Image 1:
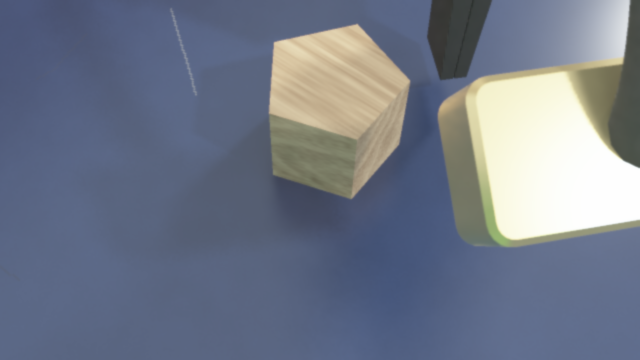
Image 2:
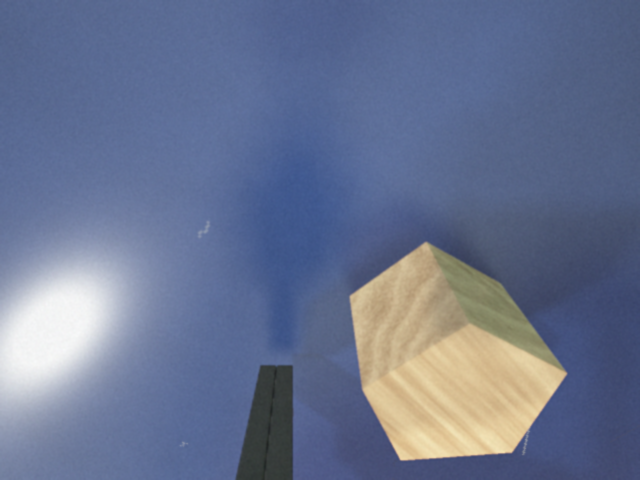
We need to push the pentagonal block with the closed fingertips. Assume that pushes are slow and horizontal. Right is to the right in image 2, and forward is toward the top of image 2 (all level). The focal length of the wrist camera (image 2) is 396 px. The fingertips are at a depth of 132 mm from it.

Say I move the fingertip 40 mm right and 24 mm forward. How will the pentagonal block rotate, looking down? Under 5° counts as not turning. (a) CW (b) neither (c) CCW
a

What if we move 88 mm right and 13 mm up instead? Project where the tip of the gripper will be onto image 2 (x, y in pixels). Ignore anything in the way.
(562, 420)

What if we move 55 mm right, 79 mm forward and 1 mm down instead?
(488, 153)
